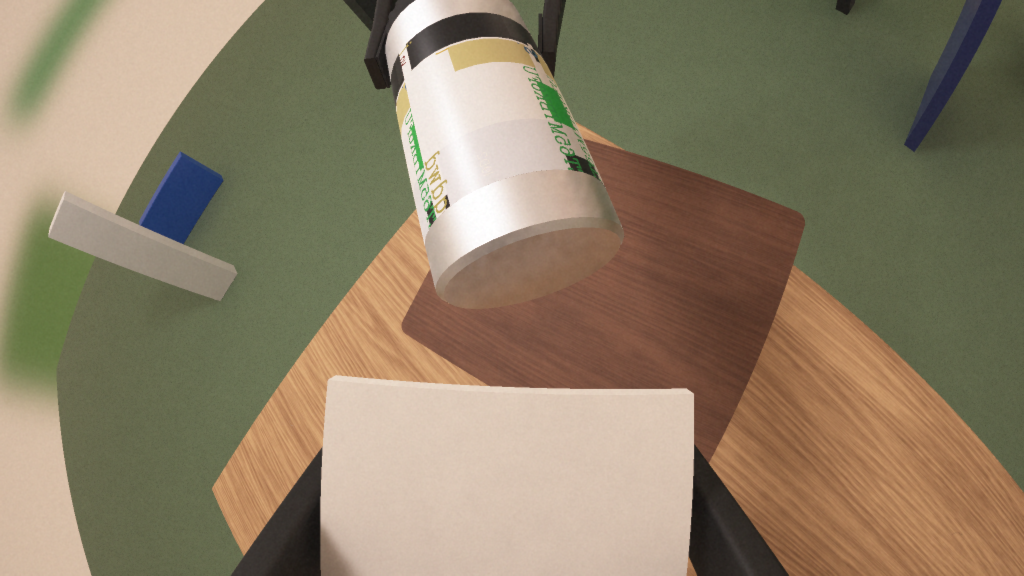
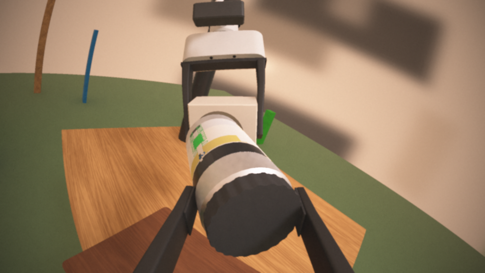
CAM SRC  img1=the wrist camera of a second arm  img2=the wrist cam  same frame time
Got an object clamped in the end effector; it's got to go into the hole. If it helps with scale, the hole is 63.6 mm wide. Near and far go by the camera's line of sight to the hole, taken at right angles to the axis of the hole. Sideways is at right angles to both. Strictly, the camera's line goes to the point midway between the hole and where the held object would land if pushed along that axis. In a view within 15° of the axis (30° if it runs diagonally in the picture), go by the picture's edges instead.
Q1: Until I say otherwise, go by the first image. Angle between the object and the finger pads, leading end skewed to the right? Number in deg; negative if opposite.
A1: 19
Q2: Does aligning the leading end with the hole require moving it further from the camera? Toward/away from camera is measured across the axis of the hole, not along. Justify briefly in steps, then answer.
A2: The first image: leading end at (533, 273), hole at (529, 396)
The second image: leading end at (214, 141), hole at (218, 135)
Let g be the gap along the axis, d the offset away from the first image's camera, and s the offset to the right in the first image
s ≈ 0.2 mm
In the first image it looks 37.4 mm out along the axis: 1.0 g - 0.05 d = 37.4
In the second image it looks 7.1 mm out along the axis: 0.38 g + 0.88 d + 0.29 s = 7.1
Solving: g = 37.0 mm, d = -8.0 mm
=> yes
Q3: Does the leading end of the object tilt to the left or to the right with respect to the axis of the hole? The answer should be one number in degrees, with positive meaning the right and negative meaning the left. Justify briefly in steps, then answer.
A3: Leading end at (533, 273)
50 mm back along its center line: (491, 147)
If it were straight, that would be at (536, 141)
The difference has a component of 44.9 px to the left
At about 2.81 px/mm, that's 44.9 / 2.81 = 16.0 mm
Its back end leans asin(16.0 / 50) = 19° that way, so its leading end points to the right
=> 19
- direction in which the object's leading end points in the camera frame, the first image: [0.28, 0.91, -0.30]
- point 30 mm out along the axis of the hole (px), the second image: (215, 145)
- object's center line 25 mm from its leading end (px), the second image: (218, 151)
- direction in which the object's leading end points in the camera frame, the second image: [-0.31, -0.36, 0.88]
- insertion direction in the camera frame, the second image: [0.01, -0.36, 0.93]
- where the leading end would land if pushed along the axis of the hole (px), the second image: (218, 129)
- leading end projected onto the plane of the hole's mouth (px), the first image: (530, 395)
